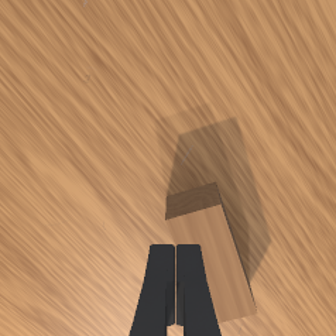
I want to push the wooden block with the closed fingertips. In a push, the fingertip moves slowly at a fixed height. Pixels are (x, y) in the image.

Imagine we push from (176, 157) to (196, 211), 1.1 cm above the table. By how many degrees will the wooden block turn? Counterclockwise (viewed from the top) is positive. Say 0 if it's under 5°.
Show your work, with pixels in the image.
In the image, it goes mostly down.
The center of mass is at (212, 255).
The push's line passes through the center of mass.
Pushing down, through the center of mass, slides it with almost no turn.
Answer: 0
